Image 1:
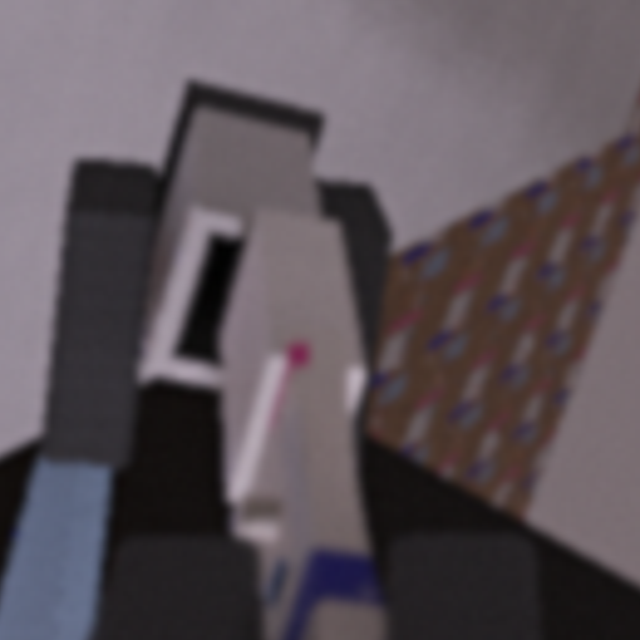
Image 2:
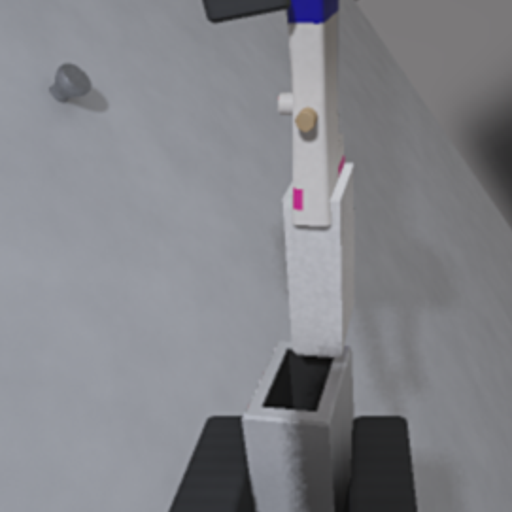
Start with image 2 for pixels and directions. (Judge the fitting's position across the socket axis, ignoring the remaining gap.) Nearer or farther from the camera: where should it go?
nearer
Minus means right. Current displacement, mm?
-4 mm
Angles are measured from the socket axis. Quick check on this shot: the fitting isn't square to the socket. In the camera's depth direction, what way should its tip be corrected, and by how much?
Toward the camera, 1.7°
